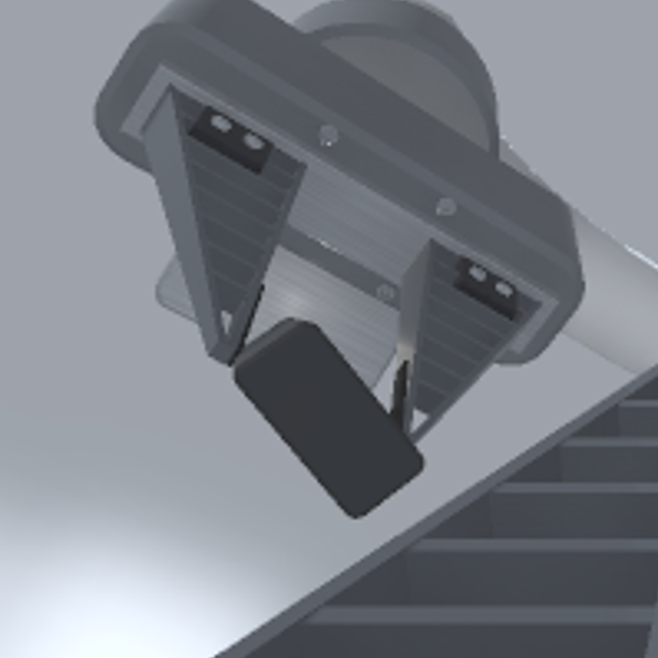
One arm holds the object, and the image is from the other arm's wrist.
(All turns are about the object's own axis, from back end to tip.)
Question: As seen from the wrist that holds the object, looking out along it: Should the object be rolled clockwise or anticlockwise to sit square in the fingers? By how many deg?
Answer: 24° clockwise
